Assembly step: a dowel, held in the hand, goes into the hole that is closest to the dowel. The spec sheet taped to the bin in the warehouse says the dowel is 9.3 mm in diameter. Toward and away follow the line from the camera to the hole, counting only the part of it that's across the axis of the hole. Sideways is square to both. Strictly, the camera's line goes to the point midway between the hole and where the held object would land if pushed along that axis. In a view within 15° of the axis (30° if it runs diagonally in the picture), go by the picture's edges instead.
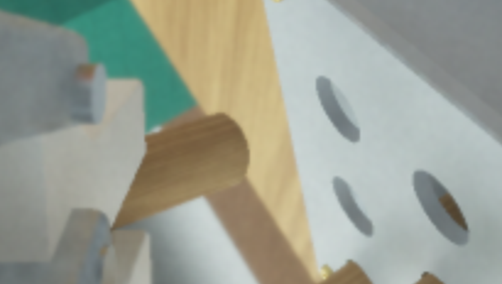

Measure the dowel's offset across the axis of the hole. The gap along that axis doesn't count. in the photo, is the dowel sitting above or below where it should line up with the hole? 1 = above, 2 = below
1
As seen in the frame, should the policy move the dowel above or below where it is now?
Below
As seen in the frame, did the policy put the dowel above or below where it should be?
Above
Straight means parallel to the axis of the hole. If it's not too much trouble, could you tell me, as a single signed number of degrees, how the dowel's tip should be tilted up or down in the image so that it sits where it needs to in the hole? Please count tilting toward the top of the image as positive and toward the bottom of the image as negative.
+10°
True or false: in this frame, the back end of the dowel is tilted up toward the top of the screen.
True
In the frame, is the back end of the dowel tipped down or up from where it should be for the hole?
up
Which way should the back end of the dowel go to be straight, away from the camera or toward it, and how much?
Away from the camera, 19 degrees.
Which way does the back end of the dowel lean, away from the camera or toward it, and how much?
Toward the camera, 19 degrees.
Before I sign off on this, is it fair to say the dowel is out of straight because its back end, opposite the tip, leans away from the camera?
No
